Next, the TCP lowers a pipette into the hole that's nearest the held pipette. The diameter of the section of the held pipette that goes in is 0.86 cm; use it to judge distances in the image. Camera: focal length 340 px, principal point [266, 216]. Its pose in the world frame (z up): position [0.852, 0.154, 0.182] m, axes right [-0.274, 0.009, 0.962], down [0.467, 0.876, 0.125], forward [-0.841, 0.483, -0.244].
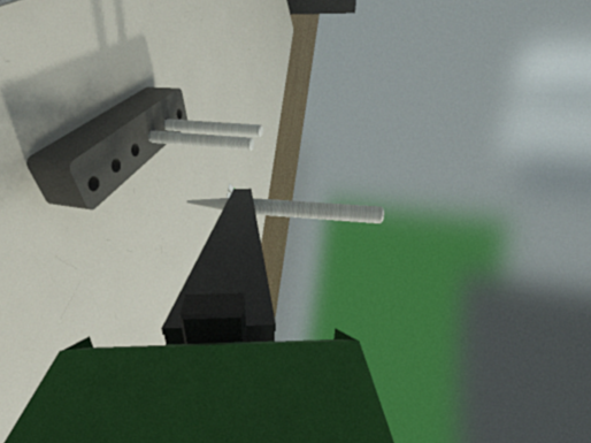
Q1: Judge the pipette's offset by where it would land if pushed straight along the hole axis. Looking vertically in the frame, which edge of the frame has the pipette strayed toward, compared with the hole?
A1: The bottom edge
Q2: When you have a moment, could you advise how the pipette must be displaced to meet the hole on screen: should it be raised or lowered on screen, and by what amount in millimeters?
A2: Raised, 4 mm
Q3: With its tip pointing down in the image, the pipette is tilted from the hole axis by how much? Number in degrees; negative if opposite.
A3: 3
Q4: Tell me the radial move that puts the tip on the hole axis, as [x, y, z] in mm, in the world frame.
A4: [1.2, -4.8, 0.0]
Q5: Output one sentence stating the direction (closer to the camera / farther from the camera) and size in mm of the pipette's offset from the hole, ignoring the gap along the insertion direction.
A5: The pipette is 3 mm farther from the camera.
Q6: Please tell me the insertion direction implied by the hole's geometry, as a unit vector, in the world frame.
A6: [0.00, 0.00, -1.00]
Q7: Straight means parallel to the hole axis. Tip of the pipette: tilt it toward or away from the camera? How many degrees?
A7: Away, 6°
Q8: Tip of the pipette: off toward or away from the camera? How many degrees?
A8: Toward, 6°
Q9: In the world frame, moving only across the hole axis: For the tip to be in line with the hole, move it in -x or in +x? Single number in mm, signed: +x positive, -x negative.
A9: 1
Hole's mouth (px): [93, 183]
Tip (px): [187, 201]
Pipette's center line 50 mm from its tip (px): [274, 207]
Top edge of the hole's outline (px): [94, 176]
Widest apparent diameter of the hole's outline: 15 px
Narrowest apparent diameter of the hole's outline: 11 px
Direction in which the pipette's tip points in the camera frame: [-0.99, -0.07, 0.14]
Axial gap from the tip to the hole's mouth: 60 mm
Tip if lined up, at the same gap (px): [185, 194]
